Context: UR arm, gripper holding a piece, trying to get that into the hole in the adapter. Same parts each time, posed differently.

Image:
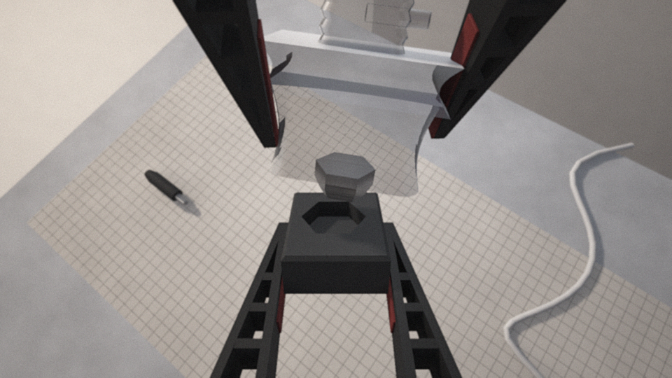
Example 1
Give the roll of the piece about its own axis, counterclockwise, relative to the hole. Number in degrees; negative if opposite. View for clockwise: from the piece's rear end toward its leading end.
-8
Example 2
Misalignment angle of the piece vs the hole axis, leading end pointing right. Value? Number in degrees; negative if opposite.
-6
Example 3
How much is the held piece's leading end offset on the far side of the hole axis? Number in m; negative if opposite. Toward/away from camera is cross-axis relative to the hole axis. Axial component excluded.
-0.0002
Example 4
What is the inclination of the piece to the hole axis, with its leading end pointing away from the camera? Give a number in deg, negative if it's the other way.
0
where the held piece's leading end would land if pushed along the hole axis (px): (341, 216)

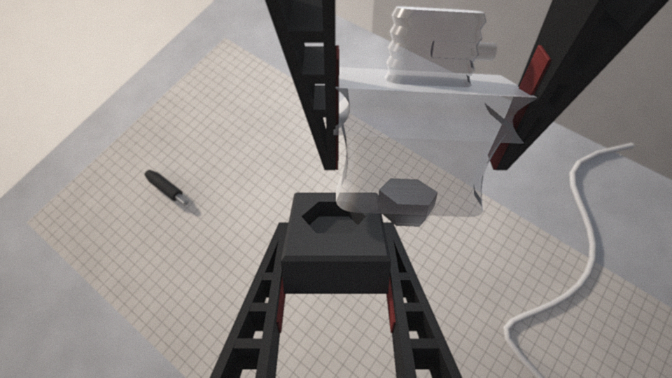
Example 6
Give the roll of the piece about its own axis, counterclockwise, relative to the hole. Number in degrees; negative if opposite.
0
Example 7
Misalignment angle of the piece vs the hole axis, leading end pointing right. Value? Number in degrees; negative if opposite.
-3
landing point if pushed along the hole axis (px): (403, 219)

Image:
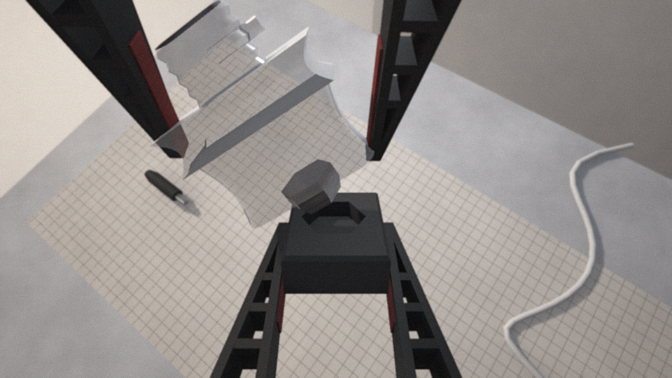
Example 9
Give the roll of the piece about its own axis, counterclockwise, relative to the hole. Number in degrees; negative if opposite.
+2
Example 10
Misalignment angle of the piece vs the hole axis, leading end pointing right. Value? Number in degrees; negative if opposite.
+32
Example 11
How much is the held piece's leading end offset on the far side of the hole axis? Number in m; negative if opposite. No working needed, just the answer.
-0.0006
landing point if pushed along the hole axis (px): (321, 217)

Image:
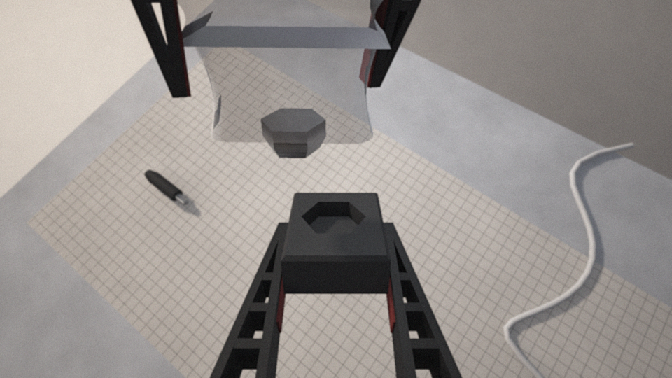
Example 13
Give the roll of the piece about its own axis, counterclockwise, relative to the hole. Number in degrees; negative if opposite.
-2
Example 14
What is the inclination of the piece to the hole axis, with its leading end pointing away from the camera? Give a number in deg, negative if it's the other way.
+5
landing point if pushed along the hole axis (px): (299, 216)

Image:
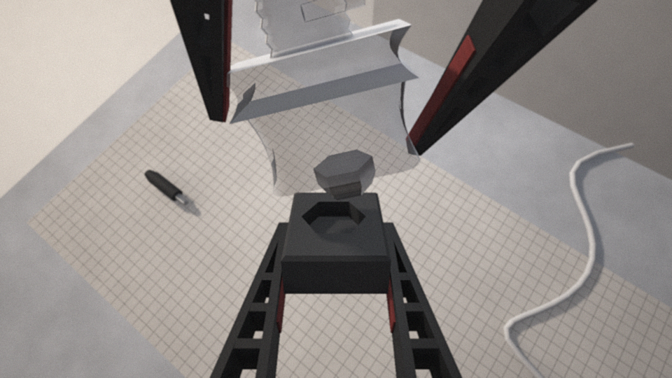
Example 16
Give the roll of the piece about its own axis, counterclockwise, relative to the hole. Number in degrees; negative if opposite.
-2
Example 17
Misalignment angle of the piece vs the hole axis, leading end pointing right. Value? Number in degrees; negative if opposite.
+14
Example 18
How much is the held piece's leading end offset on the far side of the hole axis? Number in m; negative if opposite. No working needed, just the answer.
-0.0005
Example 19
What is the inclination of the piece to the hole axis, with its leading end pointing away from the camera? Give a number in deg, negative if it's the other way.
-2
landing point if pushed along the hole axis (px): (348, 217)

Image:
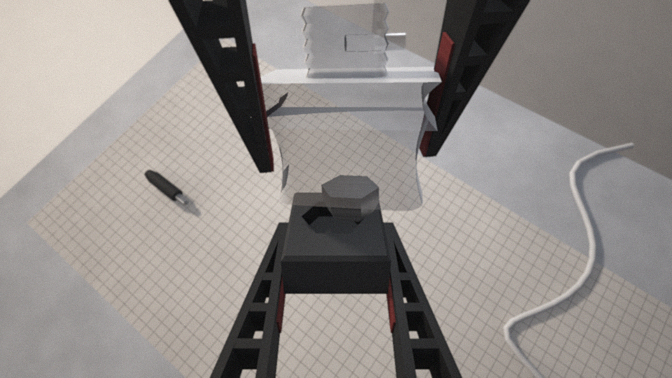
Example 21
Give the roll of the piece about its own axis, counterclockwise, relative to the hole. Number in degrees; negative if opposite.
-11
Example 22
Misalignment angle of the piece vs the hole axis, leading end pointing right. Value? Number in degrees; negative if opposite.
+3
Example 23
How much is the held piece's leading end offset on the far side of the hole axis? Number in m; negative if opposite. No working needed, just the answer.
-0.0002
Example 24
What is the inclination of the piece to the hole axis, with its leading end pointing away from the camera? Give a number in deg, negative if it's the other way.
-3
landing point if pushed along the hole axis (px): (350, 216)

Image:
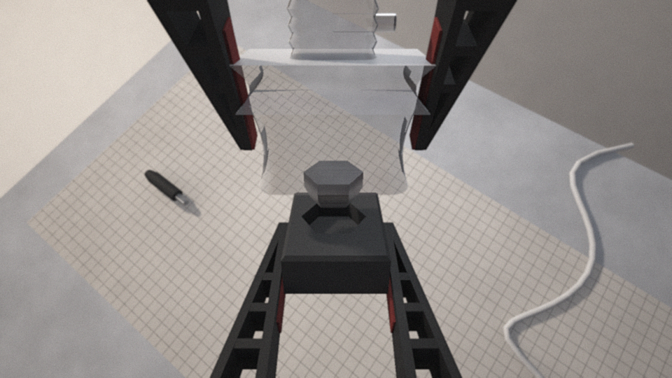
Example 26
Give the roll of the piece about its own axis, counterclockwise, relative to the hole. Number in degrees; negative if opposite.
0
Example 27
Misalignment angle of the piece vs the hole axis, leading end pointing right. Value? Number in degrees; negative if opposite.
0
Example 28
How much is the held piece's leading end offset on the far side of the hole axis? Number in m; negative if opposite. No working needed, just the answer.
0.0000
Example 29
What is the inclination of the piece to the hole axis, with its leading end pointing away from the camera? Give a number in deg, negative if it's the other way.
0
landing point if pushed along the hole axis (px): (333, 216)

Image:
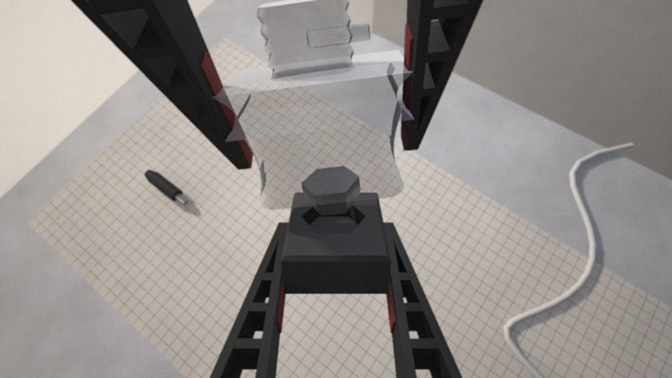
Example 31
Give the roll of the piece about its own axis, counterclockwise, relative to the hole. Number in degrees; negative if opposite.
0
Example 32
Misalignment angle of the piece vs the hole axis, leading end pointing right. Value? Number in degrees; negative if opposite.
+7
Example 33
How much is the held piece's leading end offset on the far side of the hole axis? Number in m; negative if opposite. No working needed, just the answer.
+0.0019
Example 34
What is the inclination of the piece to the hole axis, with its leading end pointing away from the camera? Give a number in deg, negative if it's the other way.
+3
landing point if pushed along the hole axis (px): (333, 213)
